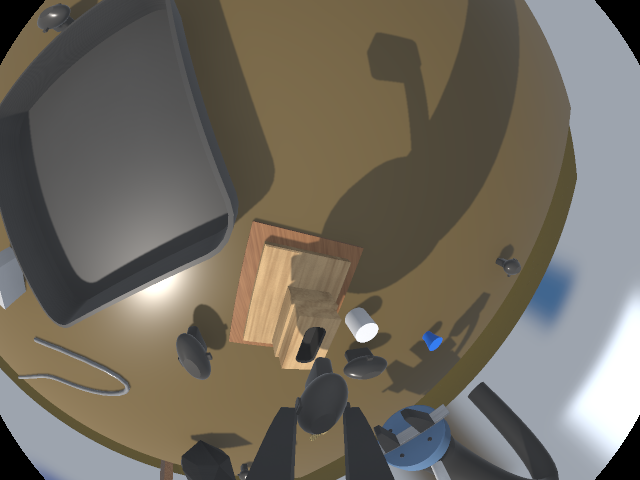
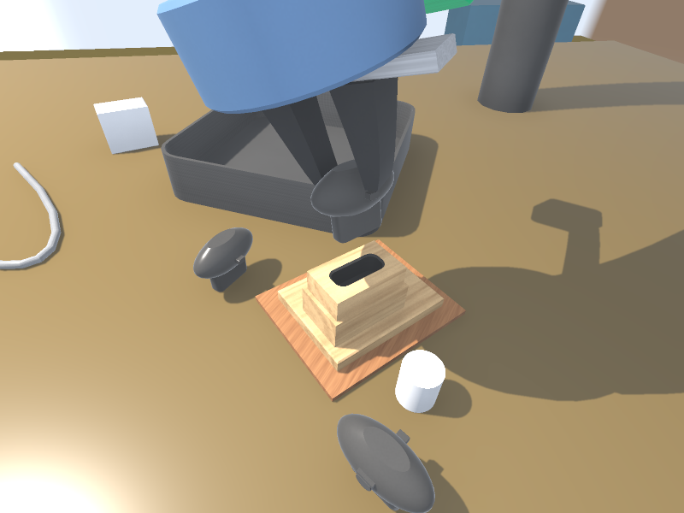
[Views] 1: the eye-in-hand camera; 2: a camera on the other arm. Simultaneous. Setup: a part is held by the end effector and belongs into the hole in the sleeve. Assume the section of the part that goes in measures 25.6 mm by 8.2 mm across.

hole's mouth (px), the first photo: [310, 346]
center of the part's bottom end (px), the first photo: [317, 372]
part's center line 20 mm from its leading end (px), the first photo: [320, 402]
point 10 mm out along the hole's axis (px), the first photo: [314, 357]
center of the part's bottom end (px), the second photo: [358, 231]
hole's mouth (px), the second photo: [357, 269]
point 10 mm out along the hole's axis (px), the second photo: [358, 254]
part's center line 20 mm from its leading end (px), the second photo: [354, 191]
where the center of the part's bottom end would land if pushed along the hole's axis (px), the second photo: [355, 266]
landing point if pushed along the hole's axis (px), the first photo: [306, 345]

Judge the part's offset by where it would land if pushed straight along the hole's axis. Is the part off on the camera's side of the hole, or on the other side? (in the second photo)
the other side

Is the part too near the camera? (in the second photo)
No

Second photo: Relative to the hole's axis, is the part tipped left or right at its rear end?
left

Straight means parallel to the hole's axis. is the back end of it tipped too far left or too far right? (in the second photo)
left

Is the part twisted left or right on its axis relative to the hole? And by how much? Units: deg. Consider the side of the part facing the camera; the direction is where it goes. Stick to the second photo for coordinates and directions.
2° right

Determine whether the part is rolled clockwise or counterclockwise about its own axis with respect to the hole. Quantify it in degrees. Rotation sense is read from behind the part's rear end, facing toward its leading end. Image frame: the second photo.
2° counterclockwise

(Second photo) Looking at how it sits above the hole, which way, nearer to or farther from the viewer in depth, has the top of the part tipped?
Away from the viewer

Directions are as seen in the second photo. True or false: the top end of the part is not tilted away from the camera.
False

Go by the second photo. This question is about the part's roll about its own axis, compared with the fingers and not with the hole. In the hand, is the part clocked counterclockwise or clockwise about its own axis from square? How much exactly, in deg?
16° clockwise
